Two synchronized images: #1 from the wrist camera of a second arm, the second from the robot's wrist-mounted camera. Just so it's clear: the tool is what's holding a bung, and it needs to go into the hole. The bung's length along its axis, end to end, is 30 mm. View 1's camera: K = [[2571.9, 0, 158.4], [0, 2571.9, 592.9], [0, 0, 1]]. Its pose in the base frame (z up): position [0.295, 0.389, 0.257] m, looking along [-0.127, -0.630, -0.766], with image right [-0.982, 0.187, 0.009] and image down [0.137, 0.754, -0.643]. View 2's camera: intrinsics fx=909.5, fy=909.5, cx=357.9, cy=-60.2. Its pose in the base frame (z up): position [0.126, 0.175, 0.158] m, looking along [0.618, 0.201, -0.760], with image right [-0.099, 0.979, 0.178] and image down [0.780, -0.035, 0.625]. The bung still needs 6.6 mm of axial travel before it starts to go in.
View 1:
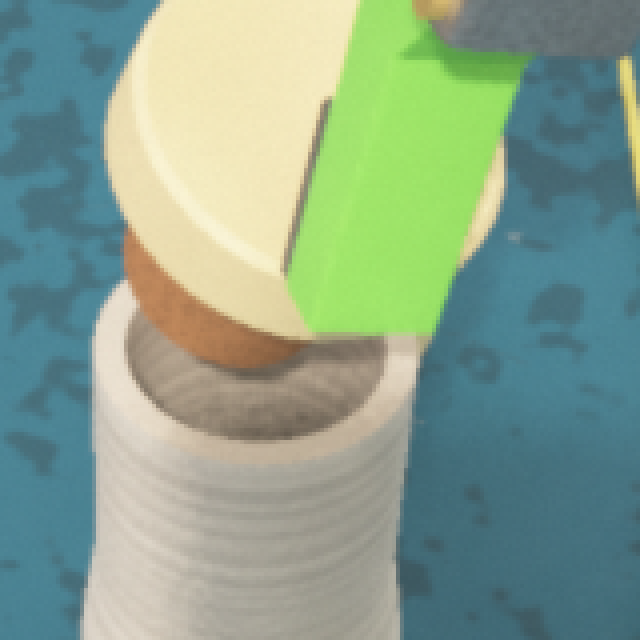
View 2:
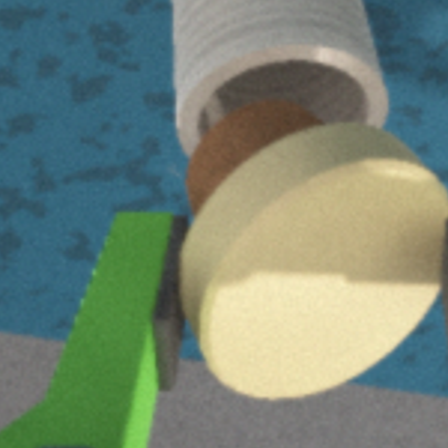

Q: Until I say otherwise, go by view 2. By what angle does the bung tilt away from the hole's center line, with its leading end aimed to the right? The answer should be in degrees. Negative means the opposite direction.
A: -19
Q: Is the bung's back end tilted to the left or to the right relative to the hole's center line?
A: right
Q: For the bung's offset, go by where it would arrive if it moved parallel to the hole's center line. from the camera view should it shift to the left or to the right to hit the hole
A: to the right
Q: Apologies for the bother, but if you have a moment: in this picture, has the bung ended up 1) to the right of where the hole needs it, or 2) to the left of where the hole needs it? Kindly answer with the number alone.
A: 2
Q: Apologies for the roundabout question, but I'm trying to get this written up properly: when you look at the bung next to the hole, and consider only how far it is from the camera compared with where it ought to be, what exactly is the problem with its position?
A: It's too far from the camera
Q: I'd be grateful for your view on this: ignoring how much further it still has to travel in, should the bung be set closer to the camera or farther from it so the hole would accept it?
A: closer
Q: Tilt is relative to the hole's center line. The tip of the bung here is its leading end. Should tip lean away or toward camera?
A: toward
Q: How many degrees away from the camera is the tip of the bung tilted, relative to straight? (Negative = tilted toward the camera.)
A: 13°
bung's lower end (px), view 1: (227, 271)
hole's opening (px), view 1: (255, 346)
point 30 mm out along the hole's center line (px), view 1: (267, 132)
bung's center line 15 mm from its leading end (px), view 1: (274, 197)
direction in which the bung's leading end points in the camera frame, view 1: [-0.31, 0.41, 0.86]
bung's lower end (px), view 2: (255, 163)
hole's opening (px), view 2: (284, 120)
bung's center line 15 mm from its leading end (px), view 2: (294, 220)
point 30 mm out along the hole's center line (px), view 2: (309, 283)
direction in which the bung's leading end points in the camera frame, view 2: [-0.48, -0.37, 0.80]
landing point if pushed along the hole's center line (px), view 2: (252, 131)
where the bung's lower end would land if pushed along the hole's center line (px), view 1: (225, 315)
